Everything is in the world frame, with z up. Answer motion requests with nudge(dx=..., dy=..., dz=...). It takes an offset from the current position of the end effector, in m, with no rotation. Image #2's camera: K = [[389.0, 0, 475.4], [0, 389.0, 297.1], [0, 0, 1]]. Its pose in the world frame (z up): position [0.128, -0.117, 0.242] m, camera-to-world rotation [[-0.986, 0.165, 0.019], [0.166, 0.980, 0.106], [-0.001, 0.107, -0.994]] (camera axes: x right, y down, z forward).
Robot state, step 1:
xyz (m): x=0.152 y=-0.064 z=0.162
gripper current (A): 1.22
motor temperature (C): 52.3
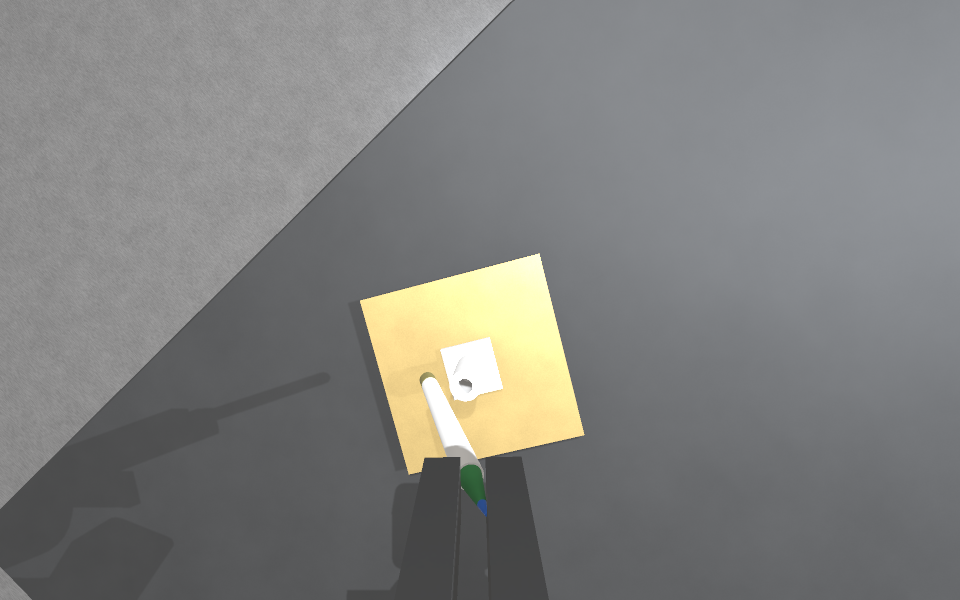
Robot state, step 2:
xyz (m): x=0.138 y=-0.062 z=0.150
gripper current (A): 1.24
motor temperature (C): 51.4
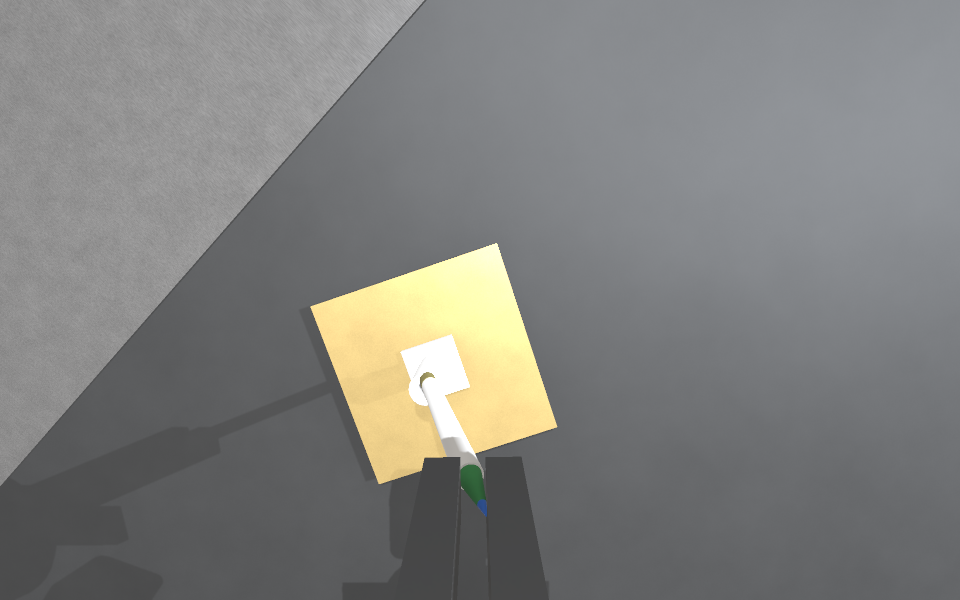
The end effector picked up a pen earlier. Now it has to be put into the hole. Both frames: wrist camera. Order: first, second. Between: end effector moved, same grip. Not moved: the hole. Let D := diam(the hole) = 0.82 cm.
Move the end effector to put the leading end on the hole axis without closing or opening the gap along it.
nudge(dx=0.003, dy=0.007, dz=0.000)
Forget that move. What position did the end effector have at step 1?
x=0.152 y=-0.064 z=0.162
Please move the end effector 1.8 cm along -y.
nudge(dx=0.000, dy=-0.018, dz=0.000)
